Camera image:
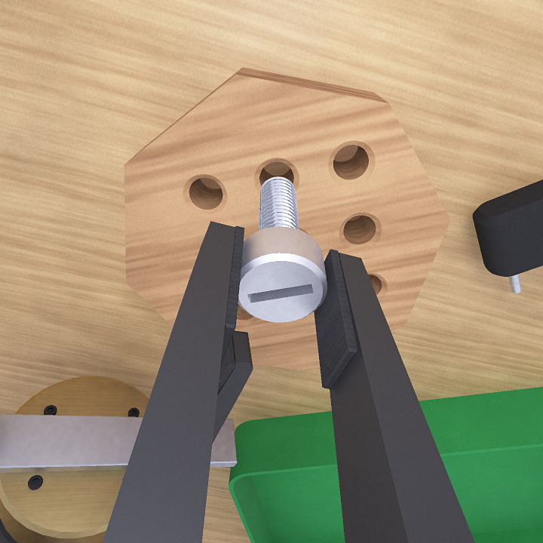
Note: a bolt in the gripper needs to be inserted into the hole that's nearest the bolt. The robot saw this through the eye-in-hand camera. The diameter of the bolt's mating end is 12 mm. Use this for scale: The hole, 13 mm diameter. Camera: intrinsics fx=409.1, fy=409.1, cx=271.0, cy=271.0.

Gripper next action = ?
Swing the bolt's tail end 10° closer to the camera, pivoting on its tip. Move the bolt 2 mm farther from the camera. Then guide it straight in.
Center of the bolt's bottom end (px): (277, 191)
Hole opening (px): (276, 180)
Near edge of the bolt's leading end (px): (278, 176)
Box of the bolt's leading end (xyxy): [260, 176, 295, 206]
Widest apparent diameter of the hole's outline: 35 px
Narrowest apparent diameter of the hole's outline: 34 px
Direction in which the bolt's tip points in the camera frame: [0.00, -0.65, 0.76]
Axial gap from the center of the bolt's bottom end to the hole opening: 19 mm
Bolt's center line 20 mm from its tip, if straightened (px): (277, 216)
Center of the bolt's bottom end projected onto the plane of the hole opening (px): (278, 174)
